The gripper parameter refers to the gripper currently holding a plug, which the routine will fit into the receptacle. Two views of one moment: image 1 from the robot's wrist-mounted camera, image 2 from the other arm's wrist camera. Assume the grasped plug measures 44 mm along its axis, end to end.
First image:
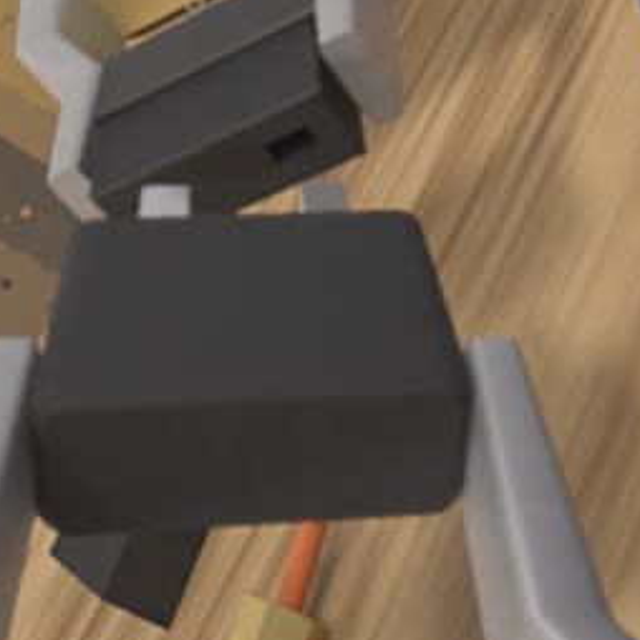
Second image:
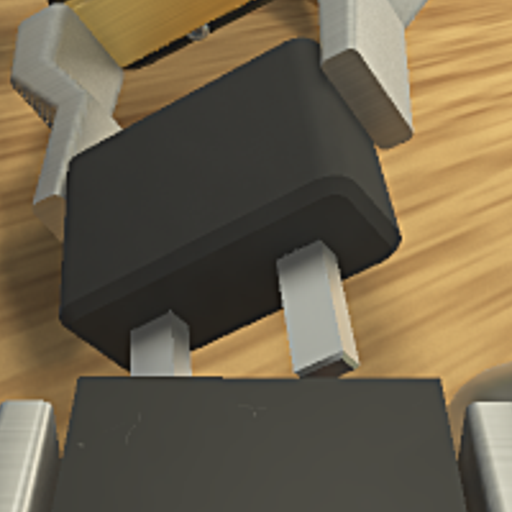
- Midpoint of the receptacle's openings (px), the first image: (227, 177)
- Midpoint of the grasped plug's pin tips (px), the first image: (244, 194)
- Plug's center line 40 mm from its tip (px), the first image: (254, 429)
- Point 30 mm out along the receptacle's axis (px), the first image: (220, 365)
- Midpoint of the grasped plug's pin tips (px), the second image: (244, 410)
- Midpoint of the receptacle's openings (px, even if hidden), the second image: (259, 418)
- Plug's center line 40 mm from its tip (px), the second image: (215, 148)
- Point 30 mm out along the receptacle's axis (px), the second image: (259, 223)
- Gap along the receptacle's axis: 2 mm
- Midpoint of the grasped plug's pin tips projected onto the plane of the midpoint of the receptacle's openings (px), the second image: (243, 430)
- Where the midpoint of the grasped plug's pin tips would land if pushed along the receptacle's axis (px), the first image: (244, 181)
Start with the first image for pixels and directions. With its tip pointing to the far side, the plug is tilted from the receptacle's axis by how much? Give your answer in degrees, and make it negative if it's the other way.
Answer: 10
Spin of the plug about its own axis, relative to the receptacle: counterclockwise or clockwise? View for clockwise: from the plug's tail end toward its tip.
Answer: Clockwise
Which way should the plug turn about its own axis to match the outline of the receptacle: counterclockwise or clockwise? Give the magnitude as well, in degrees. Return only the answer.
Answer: Counterclockwise, 32 degrees
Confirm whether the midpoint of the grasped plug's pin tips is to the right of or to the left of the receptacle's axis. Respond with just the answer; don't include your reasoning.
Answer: Right
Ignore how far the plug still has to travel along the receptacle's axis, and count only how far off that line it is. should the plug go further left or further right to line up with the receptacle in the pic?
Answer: further left
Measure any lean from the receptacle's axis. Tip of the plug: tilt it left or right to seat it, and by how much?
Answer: Right by 2°
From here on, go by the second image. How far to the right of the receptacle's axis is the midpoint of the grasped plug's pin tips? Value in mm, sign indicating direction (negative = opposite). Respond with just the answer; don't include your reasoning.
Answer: -2
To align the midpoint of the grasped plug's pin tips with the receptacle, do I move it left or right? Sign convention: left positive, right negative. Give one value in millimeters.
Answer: -2
